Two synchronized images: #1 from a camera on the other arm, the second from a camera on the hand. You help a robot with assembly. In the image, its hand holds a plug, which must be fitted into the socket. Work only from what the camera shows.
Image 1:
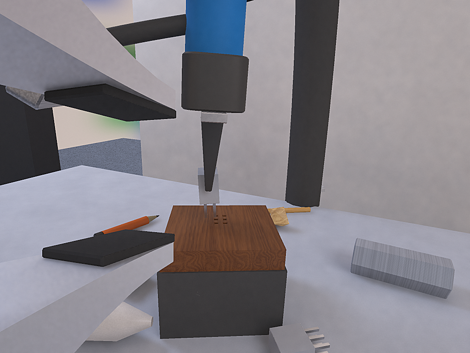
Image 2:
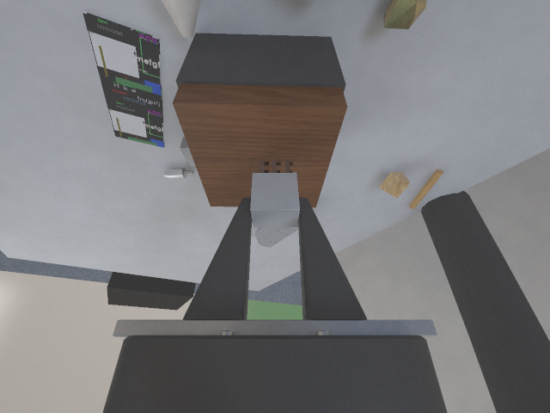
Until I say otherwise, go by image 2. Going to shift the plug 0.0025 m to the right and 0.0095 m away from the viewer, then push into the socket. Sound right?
No. Tilt the plug's back end 3.5° away from the viewer, pivoting on its tip. Then make that move, and guide it straight in.
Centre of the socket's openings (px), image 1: [220, 219]
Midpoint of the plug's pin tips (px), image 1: [210, 213]
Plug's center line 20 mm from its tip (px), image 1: [209, 192]
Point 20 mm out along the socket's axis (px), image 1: [220, 198]
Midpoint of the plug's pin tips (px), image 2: [274, 166]
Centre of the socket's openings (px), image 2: [278, 168]
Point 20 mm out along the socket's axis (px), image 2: [278, 191]
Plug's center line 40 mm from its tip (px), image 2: [275, 218]
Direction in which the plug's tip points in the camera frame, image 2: [-0.01, -0.80, 0.60]
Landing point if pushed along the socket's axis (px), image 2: [274, 158]
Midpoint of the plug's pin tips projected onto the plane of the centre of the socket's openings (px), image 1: [210, 220]
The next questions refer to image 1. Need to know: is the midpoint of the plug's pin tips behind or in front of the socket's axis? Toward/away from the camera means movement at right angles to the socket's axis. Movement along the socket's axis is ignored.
In front
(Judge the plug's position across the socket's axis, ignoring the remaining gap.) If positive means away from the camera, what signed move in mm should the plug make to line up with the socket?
+3.0 mm
